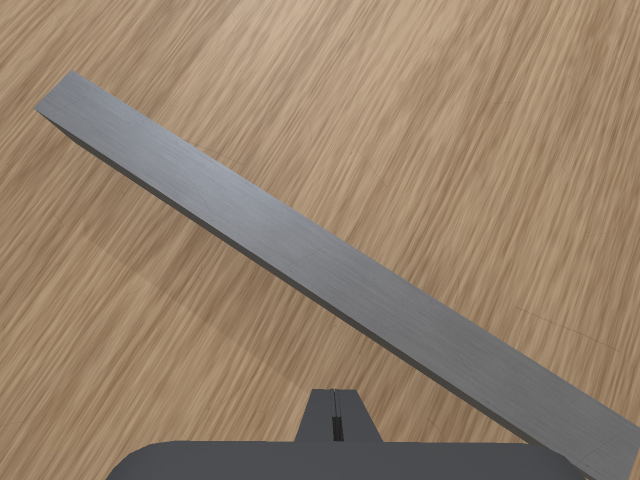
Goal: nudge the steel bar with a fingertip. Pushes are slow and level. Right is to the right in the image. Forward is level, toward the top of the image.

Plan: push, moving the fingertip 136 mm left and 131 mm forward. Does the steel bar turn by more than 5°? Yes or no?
No
